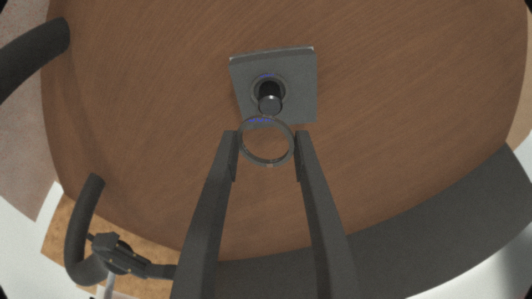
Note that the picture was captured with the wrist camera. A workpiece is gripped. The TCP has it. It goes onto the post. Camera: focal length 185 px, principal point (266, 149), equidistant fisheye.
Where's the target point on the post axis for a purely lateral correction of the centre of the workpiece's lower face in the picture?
(271, 145)

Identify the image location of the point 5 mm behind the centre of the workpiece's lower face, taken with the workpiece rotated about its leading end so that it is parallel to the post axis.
(265, 145)

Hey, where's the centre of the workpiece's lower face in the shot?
(265, 140)

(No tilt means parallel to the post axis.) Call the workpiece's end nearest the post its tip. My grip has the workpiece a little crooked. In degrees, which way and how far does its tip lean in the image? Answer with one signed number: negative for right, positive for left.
-12.9°

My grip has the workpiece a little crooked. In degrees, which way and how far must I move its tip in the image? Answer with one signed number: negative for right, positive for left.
12.9°

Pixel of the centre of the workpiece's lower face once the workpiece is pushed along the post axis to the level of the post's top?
(265, 103)

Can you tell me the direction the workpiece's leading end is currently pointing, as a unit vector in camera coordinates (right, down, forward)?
[0.23, -0.61, 0.76]

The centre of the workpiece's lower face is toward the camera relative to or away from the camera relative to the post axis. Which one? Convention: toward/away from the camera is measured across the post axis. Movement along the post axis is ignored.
toward

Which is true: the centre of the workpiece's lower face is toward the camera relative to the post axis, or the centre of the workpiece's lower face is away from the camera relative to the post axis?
toward

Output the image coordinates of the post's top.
(270, 107)

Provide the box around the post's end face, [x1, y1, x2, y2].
[259, 98, 280, 115]

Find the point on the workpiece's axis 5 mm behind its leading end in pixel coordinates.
(264, 144)

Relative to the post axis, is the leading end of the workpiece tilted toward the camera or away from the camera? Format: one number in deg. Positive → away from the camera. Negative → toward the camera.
+7.3

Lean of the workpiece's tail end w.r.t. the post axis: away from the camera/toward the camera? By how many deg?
toward, 7.3°
